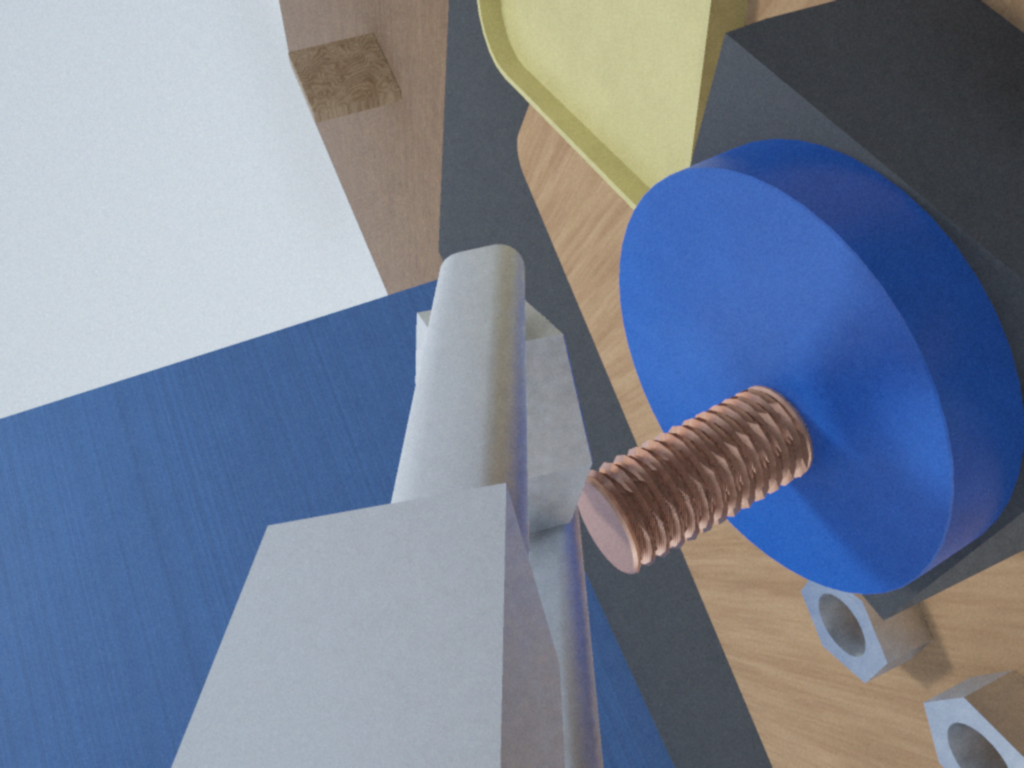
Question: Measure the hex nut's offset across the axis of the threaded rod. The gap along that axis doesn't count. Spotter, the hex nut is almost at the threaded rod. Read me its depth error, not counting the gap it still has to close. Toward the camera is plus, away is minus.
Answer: +19 mm

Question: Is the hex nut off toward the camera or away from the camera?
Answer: toward the camera

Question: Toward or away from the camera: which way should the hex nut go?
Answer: Away from the camera

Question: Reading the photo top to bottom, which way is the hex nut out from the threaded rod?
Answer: Toward the top

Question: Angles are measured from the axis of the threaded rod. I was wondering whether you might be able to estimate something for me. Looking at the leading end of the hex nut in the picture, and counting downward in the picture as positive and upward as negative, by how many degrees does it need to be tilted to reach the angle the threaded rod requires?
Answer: -13°

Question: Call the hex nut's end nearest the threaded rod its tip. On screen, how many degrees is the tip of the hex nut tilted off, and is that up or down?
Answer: 13°, down
